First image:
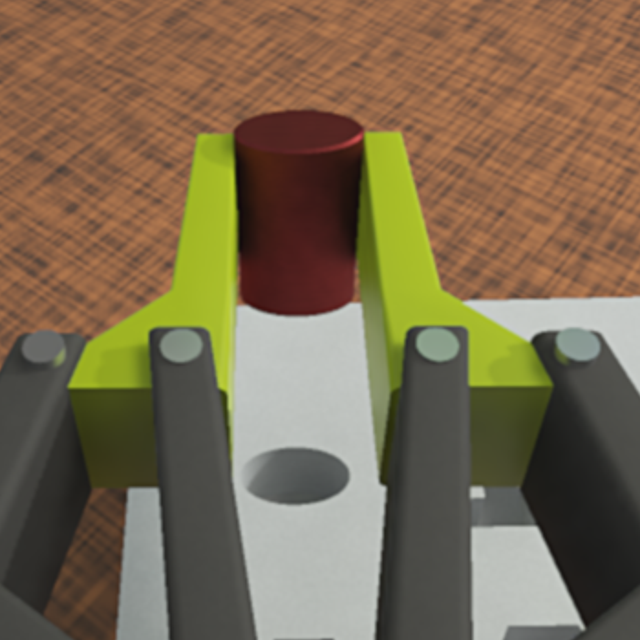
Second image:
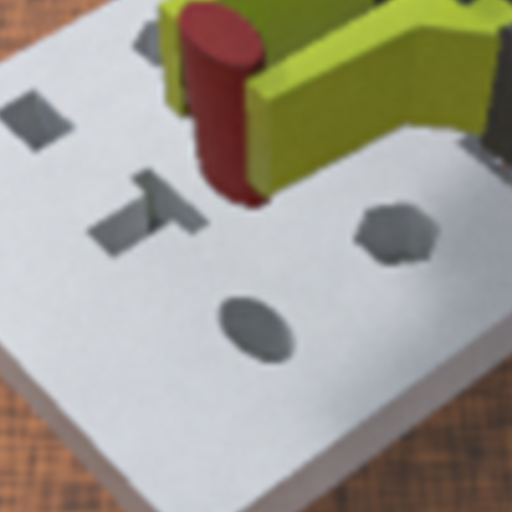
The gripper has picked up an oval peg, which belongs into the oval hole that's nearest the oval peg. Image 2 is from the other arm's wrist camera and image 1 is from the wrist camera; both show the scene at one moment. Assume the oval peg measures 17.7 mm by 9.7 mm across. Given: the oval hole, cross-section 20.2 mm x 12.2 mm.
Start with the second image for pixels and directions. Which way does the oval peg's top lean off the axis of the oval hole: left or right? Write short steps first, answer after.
Tip at (234, 177)
30 mm back along its center line: (221, 41)
If it were straight, that would be at (227, 36)
The difference has a component of 6.5 px left
At about 6.58 px/mm, that's 6.5 / 6.58 = 1.0 mm
Its top leans asin(1.0 / 30) = 2° that way, so its tip points right
So: left

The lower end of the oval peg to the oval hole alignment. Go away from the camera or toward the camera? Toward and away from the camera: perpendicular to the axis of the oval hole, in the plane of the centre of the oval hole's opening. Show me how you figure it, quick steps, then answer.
The second image: tip at (234, 177), oval hole at (256, 329)
The first image: tip at (297, 295), oval hole at (295, 475)
Let g be the gap along the axis, d the offset away from the second image's camera, and s the offset to the right in the second image
s ≈ -2.8 mm
In the second image it looks 25.9 mm out along the axis: 0.61 g + 0.79 d + 0.01 s = 25.9
In the first image it looks 26.9 mm out along the axis: 0.53 g - 0.48 d - 0.7 s = 26.9
Solving: g = 45.2 mm, d = -2.1 mm
So: away
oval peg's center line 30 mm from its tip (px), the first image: (298, 141)
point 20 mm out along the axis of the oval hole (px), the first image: (296, 411)
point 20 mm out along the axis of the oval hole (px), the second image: (254, 263)
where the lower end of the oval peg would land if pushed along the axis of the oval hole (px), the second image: (243, 338)
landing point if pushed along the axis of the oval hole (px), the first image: (294, 458)

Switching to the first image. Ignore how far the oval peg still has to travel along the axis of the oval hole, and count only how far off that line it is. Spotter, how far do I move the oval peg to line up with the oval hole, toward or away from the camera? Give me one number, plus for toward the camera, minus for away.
+3.6 mm

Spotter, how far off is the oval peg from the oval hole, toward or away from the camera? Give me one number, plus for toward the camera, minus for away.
-3.6 mm

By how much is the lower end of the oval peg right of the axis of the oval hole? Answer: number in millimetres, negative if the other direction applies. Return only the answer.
-0.3
